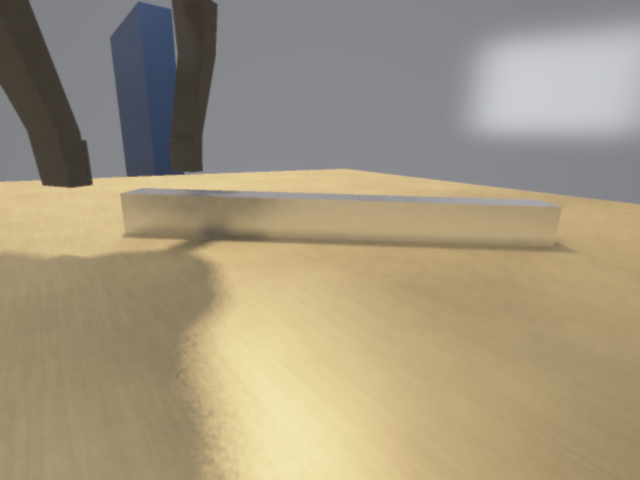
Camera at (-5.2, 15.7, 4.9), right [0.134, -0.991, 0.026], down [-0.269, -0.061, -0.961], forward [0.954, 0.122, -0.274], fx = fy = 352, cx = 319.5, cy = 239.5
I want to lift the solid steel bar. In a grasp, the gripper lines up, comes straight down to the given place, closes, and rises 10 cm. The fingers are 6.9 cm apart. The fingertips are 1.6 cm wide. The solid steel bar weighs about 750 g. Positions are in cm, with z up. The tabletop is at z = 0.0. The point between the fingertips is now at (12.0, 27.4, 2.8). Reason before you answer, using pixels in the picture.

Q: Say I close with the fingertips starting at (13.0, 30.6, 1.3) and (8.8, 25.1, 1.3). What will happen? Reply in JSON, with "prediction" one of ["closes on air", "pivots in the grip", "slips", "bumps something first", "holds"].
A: Open fingertips: (102, 200) and (147, 221)
Their height above the table: 1.3 cm
Way in: clear.
The fingers overlap it by 0.8 cm from their tips.
They meet a corner or a slope.
That's too steep for friction to hold.
Answer: {"prediction": "slips"}
